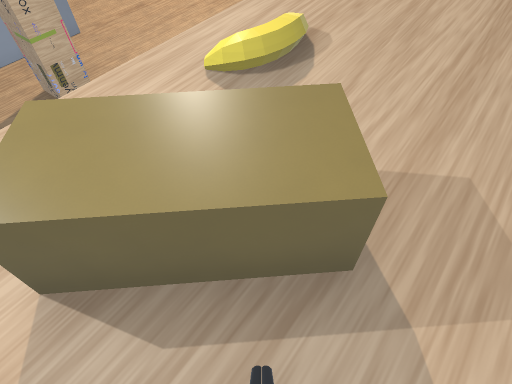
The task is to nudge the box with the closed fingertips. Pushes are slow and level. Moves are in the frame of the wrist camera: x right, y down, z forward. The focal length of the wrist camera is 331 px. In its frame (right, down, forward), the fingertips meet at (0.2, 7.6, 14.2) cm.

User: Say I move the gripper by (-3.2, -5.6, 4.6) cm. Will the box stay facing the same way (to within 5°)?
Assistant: Yes
